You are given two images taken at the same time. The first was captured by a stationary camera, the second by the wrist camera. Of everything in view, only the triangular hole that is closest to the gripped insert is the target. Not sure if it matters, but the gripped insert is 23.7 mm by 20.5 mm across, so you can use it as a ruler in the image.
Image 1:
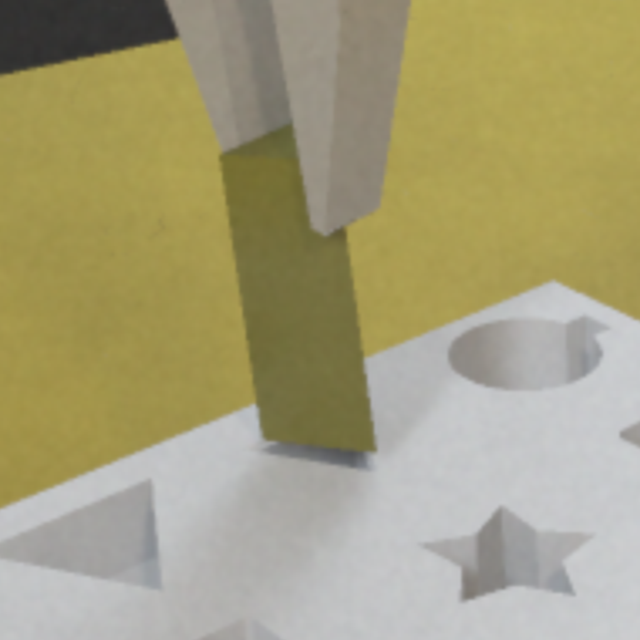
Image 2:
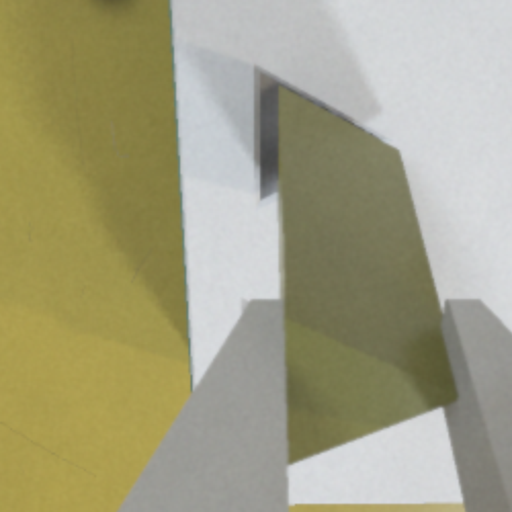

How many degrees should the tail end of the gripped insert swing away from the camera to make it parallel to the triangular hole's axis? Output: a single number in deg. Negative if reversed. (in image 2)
-5
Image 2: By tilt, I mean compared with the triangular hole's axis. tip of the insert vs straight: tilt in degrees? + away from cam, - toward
-5°
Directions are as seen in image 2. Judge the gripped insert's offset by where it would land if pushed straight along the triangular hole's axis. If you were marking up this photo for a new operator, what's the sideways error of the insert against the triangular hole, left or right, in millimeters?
Right, 2.9 mm
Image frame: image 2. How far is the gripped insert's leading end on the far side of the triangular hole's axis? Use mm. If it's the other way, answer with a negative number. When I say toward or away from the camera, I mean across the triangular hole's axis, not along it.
0.5
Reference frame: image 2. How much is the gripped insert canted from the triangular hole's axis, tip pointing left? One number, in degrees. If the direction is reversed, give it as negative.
-1
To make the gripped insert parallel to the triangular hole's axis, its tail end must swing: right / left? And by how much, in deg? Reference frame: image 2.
1 degree right
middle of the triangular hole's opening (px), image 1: (324, 439)
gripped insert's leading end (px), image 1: (332, 426)
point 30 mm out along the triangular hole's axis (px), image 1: (315, 290)
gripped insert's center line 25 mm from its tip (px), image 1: (315, 305)
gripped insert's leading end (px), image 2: (318, 150)
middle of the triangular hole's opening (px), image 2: (300, 140)
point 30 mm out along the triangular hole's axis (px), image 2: (309, 224)
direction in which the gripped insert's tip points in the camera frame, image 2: [0.00, -0.58, 0.82]
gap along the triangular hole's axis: 3.9 mm
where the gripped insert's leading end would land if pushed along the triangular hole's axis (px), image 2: (317, 140)
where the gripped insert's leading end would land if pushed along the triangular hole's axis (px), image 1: (333, 445)
